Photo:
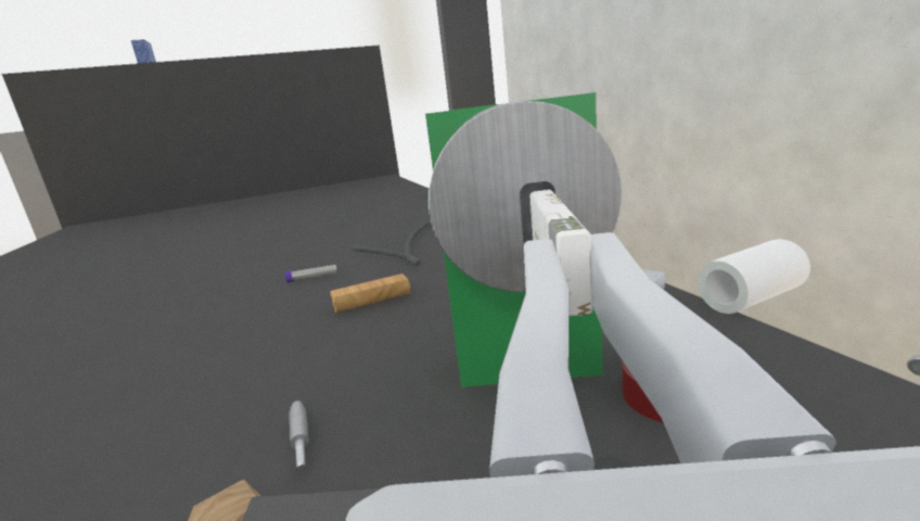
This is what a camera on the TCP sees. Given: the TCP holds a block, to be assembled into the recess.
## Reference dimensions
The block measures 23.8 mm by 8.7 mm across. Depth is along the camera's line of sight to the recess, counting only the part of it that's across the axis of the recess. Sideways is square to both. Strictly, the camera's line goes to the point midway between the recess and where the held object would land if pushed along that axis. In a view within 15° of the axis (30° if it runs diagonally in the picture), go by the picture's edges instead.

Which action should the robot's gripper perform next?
It's lined up and straight, so guide it straight in.
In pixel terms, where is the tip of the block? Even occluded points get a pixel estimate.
[543, 220]
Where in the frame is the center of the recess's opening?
[539, 218]
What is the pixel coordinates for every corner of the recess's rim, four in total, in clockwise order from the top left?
[518, 184], [554, 180], [558, 251], [524, 255]
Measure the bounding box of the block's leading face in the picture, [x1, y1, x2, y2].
[531, 191, 553, 248]
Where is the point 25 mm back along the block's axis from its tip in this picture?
[553, 238]
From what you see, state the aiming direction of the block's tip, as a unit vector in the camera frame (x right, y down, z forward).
[0.03, -0.32, 0.95]
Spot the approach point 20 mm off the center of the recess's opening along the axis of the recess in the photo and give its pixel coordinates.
[546, 231]
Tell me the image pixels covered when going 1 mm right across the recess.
2.6
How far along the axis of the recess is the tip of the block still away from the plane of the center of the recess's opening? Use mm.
1.6 mm
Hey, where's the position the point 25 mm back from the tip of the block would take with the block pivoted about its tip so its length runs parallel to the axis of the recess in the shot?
[553, 237]
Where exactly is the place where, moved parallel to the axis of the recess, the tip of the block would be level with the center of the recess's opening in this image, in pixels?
[542, 219]
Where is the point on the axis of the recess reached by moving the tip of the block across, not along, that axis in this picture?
[539, 219]
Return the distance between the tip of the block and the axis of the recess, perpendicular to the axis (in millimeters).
1.4
